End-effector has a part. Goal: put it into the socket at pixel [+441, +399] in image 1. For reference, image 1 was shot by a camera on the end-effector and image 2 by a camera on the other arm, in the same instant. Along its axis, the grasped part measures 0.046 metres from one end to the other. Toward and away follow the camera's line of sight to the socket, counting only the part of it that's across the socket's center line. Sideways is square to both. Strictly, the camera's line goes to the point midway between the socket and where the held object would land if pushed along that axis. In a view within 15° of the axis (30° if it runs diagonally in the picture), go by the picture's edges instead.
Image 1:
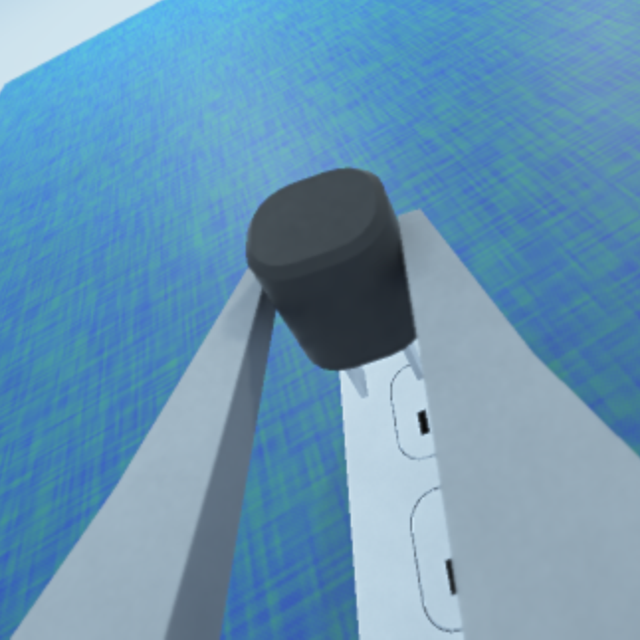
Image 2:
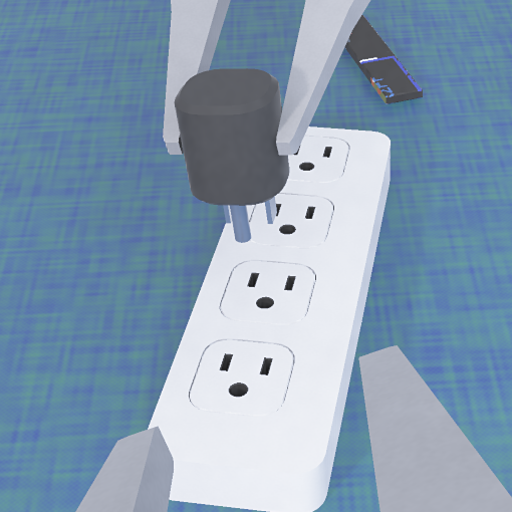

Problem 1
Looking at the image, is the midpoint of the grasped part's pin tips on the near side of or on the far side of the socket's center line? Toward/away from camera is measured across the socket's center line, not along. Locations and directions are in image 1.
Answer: Near side

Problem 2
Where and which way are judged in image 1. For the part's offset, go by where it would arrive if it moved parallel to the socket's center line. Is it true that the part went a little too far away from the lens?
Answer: No

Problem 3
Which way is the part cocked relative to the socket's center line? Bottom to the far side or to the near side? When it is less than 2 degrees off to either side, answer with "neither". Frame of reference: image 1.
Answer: Far side

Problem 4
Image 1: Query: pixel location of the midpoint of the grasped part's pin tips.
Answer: [387, 357]

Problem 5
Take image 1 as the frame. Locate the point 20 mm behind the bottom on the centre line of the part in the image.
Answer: [358, 302]

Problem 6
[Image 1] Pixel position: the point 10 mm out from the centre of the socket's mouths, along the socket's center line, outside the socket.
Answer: [428, 378]

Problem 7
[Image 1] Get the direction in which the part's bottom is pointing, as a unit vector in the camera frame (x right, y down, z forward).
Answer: [0.31, 0.75, 0.59]

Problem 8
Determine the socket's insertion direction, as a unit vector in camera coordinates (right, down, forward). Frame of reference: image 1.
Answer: [0.39, 0.76, 0.53]

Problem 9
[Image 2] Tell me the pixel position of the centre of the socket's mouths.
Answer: [242, 376]

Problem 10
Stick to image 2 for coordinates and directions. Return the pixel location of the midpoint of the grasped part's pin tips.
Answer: [248, 228]

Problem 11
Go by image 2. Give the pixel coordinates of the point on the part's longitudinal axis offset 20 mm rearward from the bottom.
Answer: [238, 169]

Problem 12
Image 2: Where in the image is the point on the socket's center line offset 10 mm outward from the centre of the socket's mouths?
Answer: [240, 352]

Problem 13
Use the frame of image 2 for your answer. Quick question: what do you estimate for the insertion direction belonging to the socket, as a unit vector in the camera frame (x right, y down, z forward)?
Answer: [0.01, 0.77, 0.64]

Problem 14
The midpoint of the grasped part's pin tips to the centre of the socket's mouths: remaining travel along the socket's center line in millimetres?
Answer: 43 mm

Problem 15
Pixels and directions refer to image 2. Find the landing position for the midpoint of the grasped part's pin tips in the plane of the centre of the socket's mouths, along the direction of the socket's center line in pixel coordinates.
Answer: [256, 336]

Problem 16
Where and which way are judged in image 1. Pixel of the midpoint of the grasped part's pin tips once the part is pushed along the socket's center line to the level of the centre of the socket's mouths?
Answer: [452, 458]
